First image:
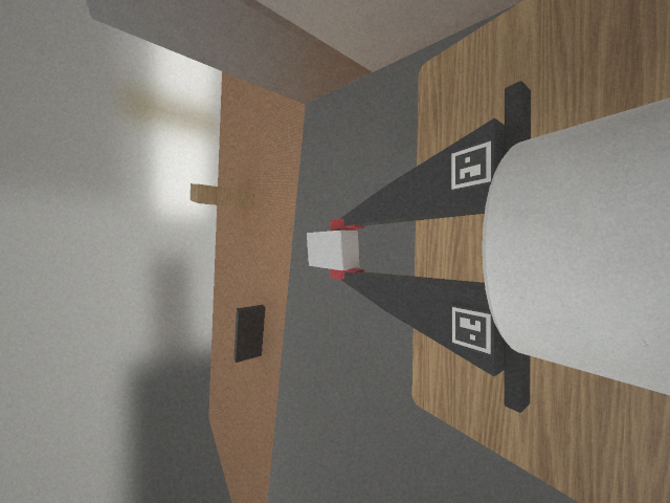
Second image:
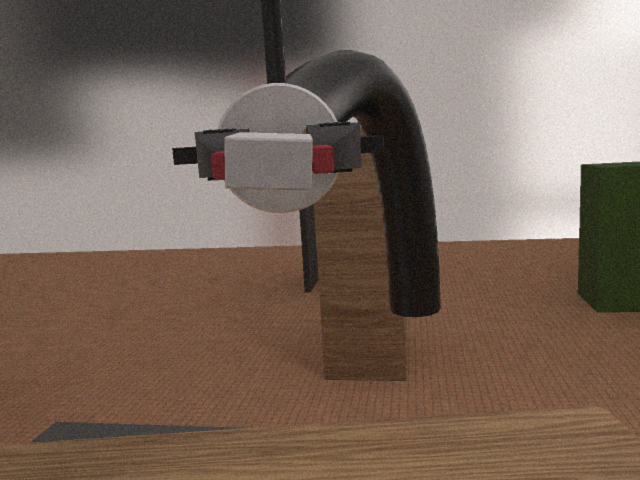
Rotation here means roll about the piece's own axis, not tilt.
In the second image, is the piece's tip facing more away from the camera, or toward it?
toward

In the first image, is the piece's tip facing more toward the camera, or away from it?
away

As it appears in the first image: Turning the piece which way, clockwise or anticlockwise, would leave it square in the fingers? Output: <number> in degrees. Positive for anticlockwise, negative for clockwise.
-5

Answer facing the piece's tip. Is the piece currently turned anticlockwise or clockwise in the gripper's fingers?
clockwise
